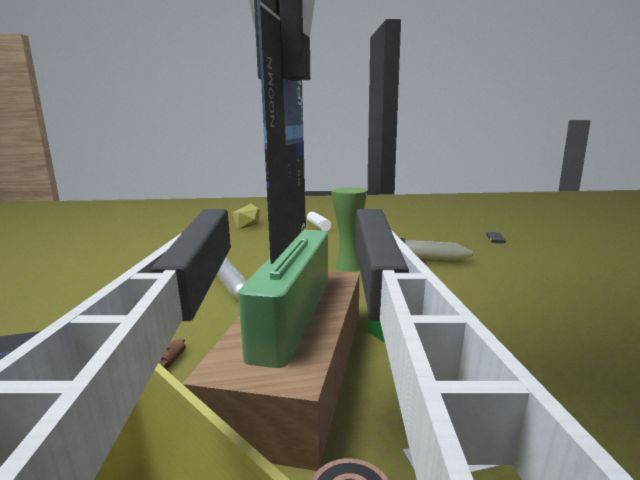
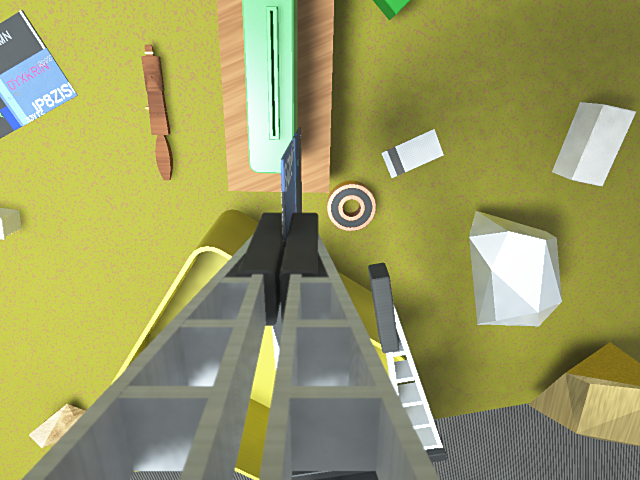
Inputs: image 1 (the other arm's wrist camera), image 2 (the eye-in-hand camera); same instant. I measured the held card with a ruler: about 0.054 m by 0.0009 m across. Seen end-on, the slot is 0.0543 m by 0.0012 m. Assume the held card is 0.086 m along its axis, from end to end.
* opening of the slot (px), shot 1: [290, 253]
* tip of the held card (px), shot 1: [290, 243]
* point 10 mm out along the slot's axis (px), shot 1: [290, 236]
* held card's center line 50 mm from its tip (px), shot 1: [286, 120]
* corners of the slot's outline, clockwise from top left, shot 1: [301, 239], [303, 240], [277, 270], [275, 270]
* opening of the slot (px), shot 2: [272, 76]
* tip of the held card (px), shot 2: [300, 187]
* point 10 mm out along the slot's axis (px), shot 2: [270, 76]
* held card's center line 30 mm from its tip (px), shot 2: [297, 204]
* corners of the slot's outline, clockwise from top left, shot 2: [270, 13], [272, 13], [275, 133], [272, 133]
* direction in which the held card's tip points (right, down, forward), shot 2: [0.01, -0.35, 0.94]
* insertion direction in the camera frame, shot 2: [0.00, -0.36, 0.93]
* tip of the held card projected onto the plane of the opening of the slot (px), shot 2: [302, 177]
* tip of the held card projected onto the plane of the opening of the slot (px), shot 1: [292, 289]

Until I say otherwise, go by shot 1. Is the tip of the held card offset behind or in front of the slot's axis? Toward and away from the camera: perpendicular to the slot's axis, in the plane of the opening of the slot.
in front

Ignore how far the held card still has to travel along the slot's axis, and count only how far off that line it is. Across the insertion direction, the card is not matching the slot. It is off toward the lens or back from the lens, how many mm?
Toward the lens, 49.3 mm.

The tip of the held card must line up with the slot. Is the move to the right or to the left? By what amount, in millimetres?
left, 0.1 mm

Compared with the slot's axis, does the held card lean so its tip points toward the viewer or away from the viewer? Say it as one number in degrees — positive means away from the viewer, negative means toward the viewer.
-1
